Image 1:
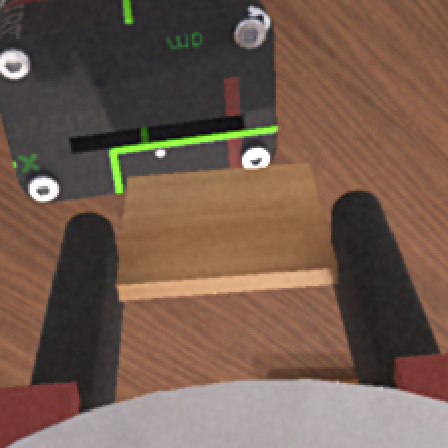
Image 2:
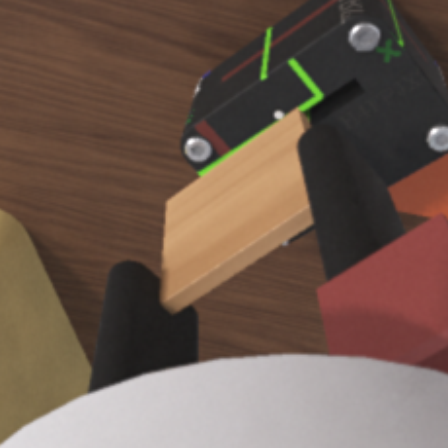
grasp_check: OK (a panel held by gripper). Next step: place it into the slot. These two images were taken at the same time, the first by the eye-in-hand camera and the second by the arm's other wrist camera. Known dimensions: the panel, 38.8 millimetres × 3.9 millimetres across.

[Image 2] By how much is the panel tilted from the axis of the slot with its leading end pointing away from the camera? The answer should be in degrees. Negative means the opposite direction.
+1

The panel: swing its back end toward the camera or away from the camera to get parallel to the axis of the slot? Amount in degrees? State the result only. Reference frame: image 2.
away, 1°

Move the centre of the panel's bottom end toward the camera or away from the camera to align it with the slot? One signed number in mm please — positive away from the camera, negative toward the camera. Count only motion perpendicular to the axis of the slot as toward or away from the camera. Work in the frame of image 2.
-4

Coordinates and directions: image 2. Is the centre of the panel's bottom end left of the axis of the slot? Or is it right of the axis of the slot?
left

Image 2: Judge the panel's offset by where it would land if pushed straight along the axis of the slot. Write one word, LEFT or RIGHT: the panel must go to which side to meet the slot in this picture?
RIGHT

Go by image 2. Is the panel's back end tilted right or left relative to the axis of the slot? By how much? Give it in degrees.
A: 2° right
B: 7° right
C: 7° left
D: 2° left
B

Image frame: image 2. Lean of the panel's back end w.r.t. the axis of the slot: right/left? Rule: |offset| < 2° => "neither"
right
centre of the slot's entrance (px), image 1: [158, 133]
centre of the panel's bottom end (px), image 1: [218, 177]
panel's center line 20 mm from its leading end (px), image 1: [223, 233]
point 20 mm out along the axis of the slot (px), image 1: [166, 188]
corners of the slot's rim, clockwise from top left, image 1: [68, 137], [245, 113], [245, 130], [71, 154]
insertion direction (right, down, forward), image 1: [-0.13, -0.55, 0.82]
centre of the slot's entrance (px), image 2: [291, 129]
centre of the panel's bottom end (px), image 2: [235, 161]
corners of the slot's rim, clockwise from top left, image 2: [223, 163], [354, 77], [365, 91], [234, 175]
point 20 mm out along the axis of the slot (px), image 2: [289, 174]
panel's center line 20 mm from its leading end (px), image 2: [239, 212]
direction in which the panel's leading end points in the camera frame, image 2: [-0.02, -0.50, 0.87]
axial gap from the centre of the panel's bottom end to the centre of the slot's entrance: 11 mm
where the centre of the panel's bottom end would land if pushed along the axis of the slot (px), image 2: [239, 136]
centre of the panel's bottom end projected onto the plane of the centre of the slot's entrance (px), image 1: [211, 148]

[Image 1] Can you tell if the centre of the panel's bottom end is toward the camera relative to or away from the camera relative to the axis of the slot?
away

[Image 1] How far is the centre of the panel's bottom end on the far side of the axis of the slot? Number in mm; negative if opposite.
+7
